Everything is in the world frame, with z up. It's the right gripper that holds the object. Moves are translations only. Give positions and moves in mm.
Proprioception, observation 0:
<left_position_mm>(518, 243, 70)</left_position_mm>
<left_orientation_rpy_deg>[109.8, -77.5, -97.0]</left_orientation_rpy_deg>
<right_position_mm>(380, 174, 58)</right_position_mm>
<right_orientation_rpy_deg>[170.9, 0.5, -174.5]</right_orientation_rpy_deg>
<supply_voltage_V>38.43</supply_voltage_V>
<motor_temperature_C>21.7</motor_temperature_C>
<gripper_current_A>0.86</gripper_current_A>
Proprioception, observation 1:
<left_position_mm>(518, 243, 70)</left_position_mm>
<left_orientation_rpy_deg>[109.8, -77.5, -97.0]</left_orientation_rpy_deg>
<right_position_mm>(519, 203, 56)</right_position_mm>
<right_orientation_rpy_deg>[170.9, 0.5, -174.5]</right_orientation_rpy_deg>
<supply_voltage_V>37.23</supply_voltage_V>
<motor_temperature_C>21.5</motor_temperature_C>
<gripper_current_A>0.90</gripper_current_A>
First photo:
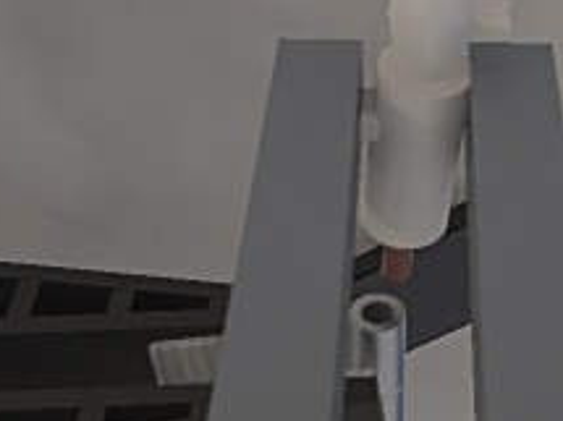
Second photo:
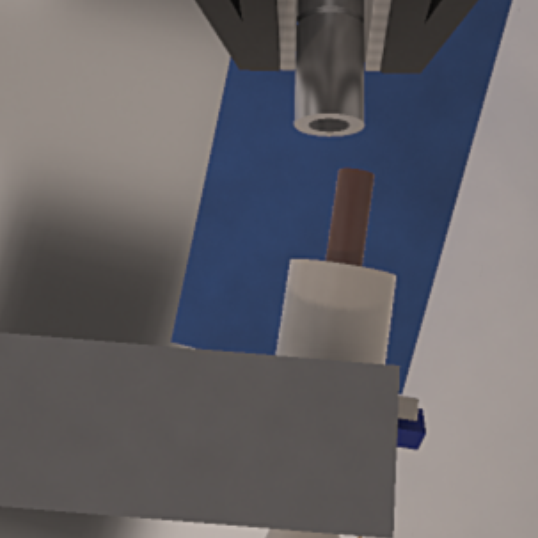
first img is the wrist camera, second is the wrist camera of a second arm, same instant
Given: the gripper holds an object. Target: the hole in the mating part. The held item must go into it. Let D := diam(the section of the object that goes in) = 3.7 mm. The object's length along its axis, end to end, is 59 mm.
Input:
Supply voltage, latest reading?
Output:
37.23 V
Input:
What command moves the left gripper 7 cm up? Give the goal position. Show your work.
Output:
Now at (518, 243, 70)
Move by (0, 0, 70)
x: 518 + 0 = 518
y: 243 + 0 = 243
z: 70 + 70 = 140
Answer: (518, 243, 140)
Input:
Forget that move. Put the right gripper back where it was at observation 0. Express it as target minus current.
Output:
(-139, -29, 2)
